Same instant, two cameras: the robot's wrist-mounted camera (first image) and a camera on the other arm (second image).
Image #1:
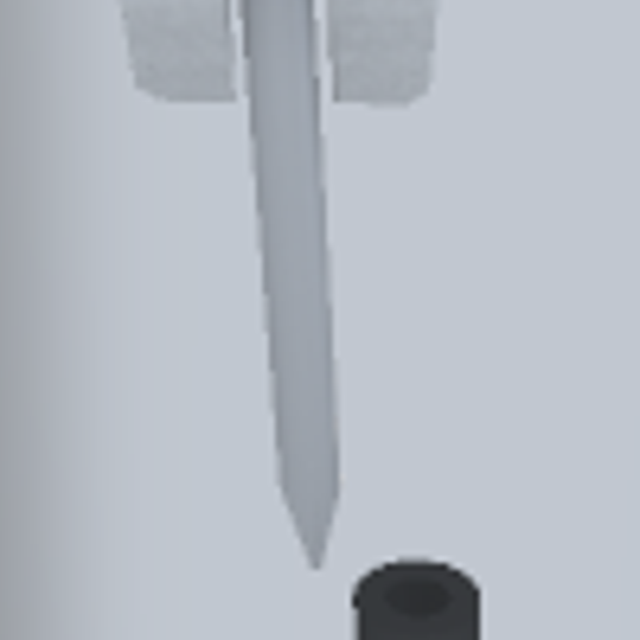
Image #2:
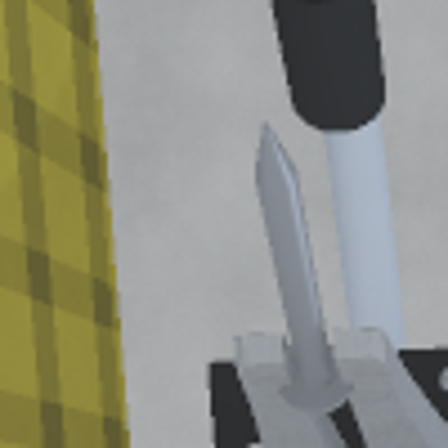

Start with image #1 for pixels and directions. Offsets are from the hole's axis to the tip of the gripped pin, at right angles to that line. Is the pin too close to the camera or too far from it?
Too far
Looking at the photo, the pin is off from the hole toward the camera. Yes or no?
No
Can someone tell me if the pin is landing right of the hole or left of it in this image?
It's landing left of it.
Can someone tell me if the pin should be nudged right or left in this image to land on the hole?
It should be nudged right.
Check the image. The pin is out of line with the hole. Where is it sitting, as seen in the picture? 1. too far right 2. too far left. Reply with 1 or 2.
2
